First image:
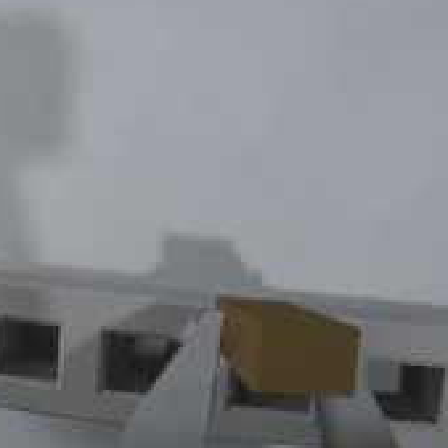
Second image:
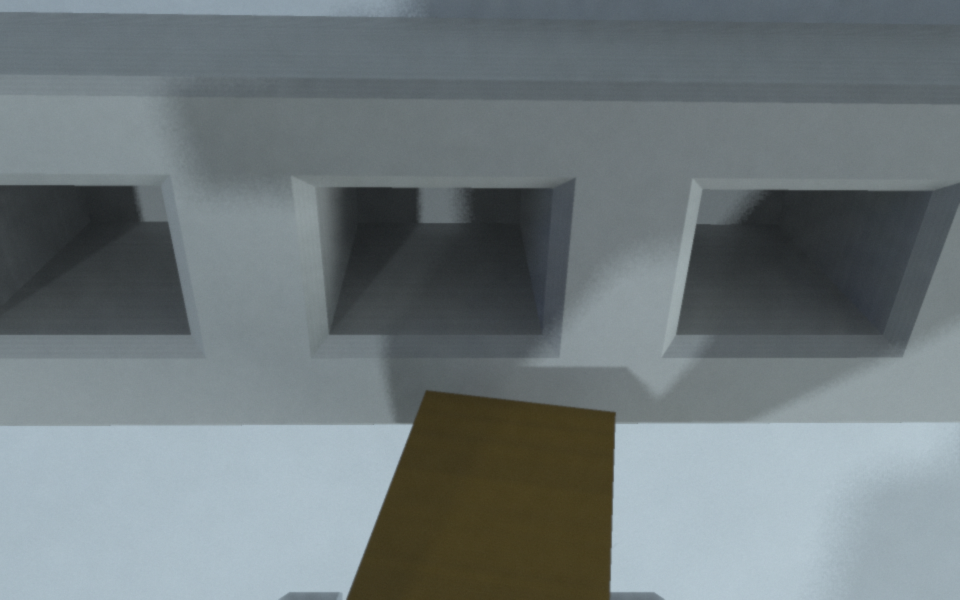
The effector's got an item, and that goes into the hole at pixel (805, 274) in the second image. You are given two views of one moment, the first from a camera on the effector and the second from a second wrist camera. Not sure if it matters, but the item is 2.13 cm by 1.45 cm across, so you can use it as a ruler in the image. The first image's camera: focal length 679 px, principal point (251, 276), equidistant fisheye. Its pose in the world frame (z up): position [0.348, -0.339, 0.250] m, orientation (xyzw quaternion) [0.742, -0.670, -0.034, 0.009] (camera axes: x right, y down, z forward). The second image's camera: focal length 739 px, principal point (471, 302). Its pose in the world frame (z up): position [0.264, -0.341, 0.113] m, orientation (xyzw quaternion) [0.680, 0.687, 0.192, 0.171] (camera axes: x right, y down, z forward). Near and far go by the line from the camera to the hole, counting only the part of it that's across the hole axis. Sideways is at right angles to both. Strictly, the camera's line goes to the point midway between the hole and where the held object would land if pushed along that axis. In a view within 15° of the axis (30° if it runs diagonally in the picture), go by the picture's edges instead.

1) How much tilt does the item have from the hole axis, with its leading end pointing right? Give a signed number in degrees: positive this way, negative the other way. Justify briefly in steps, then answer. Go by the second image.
Leading end at (517, 446)
20 mm back along its center line: (489, 589)
If it were straight, that would be at (534, 588)
The difference has a component of 41.1 px left
At about 10.21 px/mm, that's 41.1 / 10.21 = 4.0 mm
Its back end leans asin(4.0 / 20) = 12° that way, so its leading end points right
Answer: 12
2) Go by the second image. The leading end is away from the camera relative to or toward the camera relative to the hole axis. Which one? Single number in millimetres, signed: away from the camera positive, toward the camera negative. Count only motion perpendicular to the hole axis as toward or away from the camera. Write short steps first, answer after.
The second image: leading end at (517, 446), hole at (805, 274)
The first image: leading end at (249, 322), hole at (143, 367)
Let g be the gap along the axis, d the offset away from the second image's camera, and s the offset to the right in the second image
s ≈ -37.7 mm
In the second image it looks -4.1 mm out along the axis: 0.61 g + 0.75 d + 0.27 s = -4.1
In the first image it looks 12.6 mm across the axis (down is positive): -0.92 d - 0.39 s = 12.6
Solving: g = 7.2 mm, d = 2.3 mm
Answer: 2.3
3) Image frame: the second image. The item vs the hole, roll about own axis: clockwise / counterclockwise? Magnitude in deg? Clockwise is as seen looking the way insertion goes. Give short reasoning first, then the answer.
Across its leading end, its midline runs from (433, 435) to (605, 457)
Matched to the hole, that would run from (433, 434) to (605, 458)
So it's rolled about 1° counterclockwise
Answer: Counterclockwise, 1°
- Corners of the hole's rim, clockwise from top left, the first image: (106, 334), (185, 343), (180, 400), (102, 390)
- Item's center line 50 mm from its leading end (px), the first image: (286, 346)
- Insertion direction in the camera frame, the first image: [0.04, -0.06, 1.00]
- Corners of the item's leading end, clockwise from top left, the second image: (431, 391), (610, 412), (600, 498), (434, 476)
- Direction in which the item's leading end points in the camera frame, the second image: [0.18, -0.52, 0.84]
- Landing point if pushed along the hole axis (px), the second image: (513, 409)
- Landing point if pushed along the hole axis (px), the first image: (250, 319)
